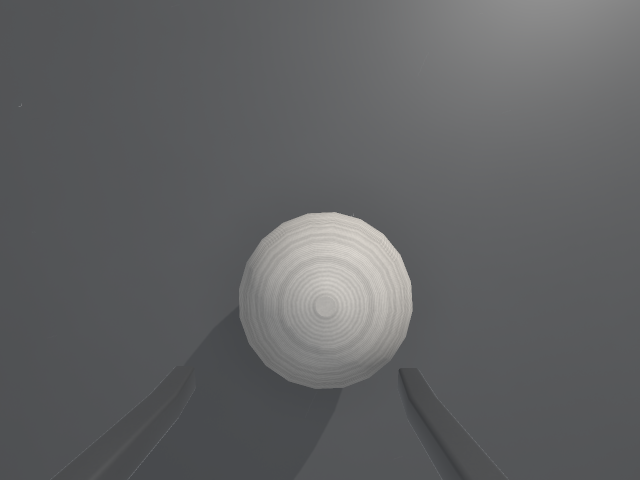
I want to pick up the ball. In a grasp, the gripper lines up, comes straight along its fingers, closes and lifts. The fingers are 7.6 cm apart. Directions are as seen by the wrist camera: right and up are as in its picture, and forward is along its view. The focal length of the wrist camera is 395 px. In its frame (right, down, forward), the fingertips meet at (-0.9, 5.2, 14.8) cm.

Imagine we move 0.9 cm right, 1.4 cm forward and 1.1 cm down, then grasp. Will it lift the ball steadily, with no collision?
No
